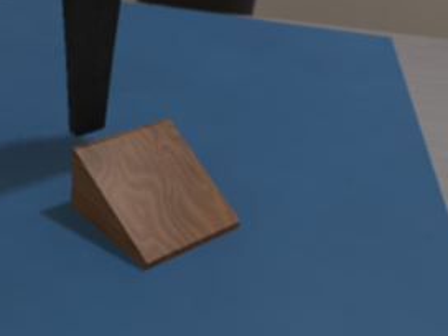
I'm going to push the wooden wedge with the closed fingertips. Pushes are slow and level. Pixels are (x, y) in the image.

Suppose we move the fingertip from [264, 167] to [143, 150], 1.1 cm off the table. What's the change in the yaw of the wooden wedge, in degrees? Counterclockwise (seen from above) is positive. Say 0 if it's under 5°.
28
